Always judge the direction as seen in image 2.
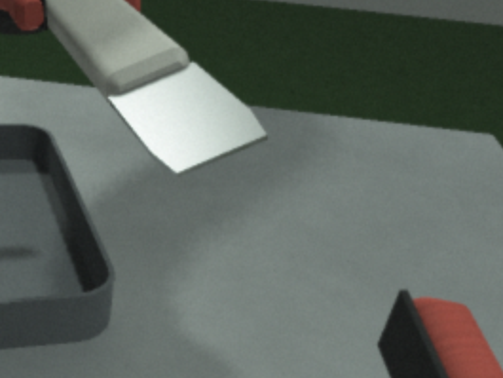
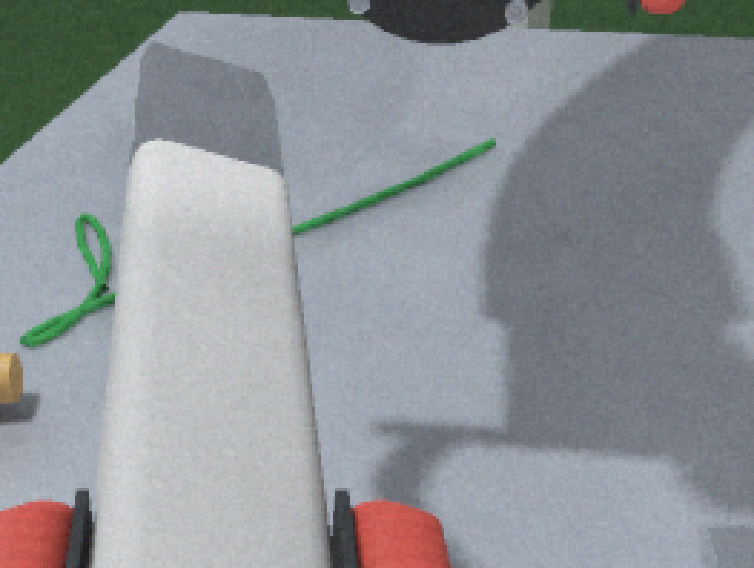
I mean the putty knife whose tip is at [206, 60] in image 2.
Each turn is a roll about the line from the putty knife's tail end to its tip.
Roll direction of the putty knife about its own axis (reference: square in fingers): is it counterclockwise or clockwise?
clockwise
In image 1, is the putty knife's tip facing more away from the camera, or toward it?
toward
